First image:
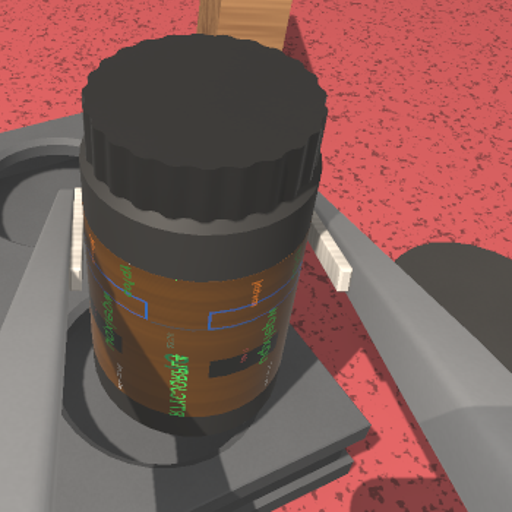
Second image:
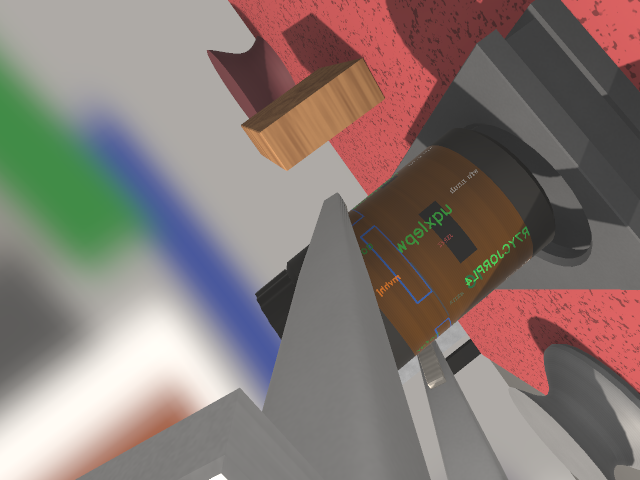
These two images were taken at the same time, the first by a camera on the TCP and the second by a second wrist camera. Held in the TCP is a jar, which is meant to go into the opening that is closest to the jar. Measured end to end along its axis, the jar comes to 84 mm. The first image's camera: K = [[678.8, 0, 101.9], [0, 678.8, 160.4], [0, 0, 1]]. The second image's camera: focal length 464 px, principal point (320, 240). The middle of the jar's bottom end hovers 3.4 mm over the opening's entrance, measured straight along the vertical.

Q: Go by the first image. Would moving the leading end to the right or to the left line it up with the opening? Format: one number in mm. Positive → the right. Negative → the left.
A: -7.5

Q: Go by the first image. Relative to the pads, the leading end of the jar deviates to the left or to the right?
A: Right

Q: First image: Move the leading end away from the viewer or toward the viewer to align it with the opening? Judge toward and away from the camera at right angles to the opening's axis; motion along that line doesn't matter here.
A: Toward

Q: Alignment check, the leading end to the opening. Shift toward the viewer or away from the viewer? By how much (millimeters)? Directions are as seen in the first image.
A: Toward, 1.5 mm
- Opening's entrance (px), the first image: (155, 362)
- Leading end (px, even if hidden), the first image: (184, 354)
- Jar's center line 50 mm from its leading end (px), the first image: (193, 220)
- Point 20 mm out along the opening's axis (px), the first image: (160, 316)
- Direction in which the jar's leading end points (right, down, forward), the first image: [0.04, 0.78, 0.63]
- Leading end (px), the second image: (498, 184)
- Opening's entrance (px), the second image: (516, 197)
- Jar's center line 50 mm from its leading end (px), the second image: (382, 281)
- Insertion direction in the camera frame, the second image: [0.80, -0.60, 0.06]
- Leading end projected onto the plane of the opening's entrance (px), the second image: (506, 178)
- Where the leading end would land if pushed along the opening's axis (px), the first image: (183, 362)
